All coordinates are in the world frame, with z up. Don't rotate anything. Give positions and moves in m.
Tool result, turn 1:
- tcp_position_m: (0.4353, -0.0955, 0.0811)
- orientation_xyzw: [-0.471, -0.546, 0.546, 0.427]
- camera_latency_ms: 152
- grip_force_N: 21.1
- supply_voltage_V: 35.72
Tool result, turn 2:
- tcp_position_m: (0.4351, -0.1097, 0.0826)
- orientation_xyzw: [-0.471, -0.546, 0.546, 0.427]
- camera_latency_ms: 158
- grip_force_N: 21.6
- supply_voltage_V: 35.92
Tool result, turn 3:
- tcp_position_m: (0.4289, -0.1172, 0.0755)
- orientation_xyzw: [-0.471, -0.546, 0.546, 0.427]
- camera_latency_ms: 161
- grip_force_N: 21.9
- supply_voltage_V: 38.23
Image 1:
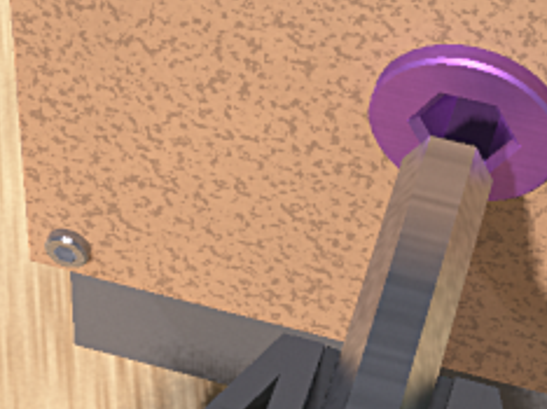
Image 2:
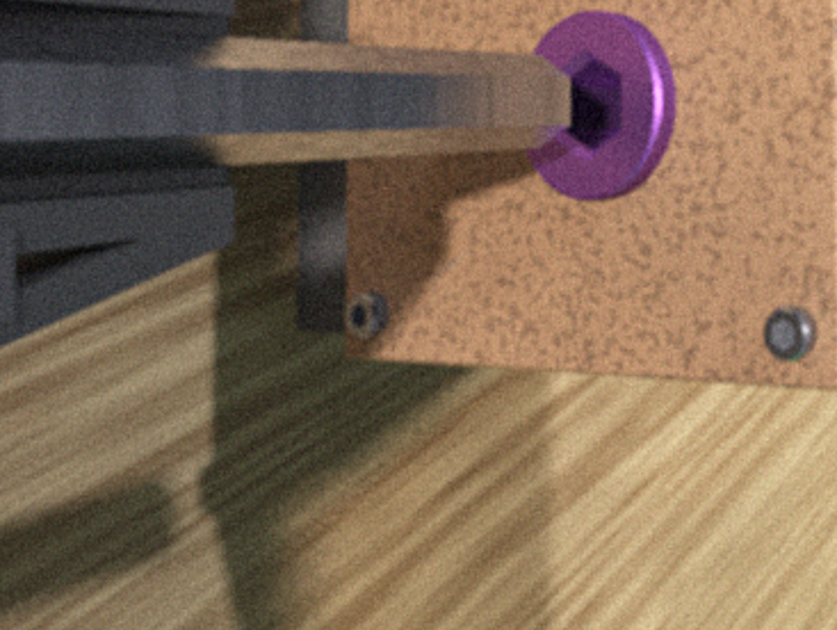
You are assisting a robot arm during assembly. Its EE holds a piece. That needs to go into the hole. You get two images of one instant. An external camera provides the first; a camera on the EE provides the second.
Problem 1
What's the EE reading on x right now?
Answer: 0.4289 m
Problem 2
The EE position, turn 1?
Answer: (0.4353, -0.0955, 0.0811)
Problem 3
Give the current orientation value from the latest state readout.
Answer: [-0.471, -0.546, 0.546, 0.427]
